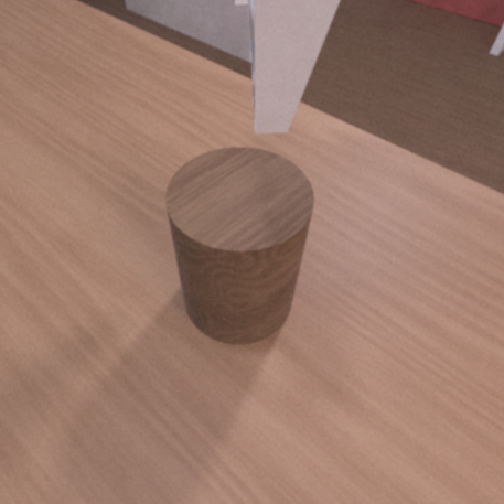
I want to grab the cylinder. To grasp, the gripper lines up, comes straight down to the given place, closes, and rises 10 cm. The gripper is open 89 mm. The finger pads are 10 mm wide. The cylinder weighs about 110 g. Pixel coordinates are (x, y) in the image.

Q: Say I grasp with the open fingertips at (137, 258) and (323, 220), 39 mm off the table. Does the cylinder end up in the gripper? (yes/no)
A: yes
